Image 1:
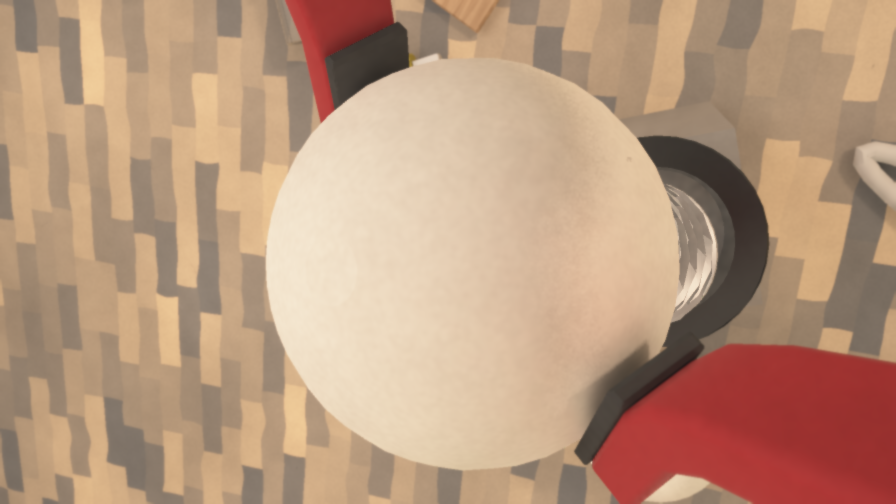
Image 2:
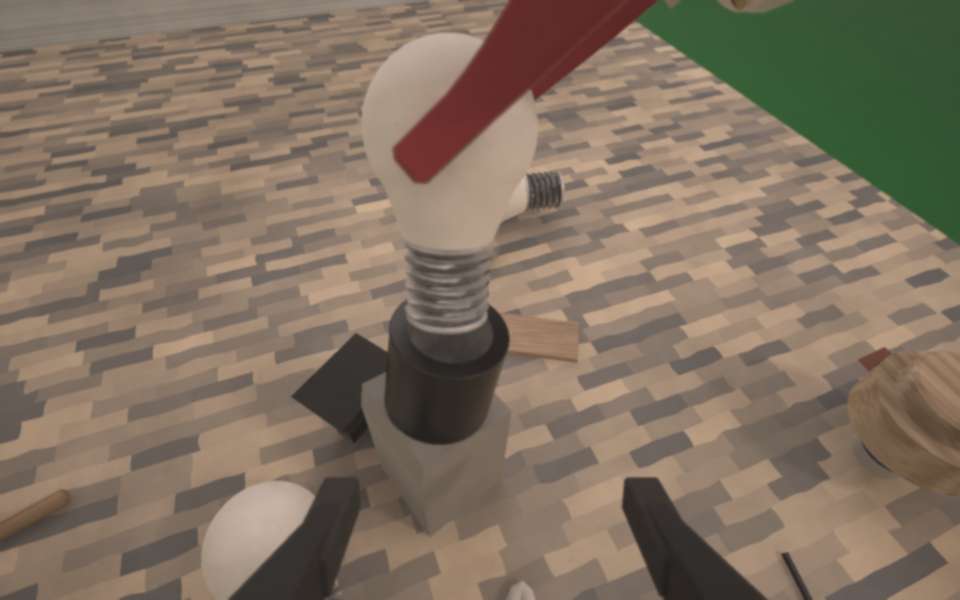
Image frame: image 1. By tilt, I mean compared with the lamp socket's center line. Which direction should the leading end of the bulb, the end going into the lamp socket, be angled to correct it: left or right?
left

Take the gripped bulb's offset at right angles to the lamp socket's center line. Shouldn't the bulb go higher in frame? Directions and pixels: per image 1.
Yes

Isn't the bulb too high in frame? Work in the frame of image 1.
No

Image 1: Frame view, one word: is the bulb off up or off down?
down

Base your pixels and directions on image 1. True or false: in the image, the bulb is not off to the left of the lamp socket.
False

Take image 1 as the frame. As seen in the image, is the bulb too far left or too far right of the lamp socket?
Too far left

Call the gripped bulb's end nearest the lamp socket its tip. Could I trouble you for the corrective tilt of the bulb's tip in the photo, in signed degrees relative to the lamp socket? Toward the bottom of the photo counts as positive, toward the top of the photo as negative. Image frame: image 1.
-3°
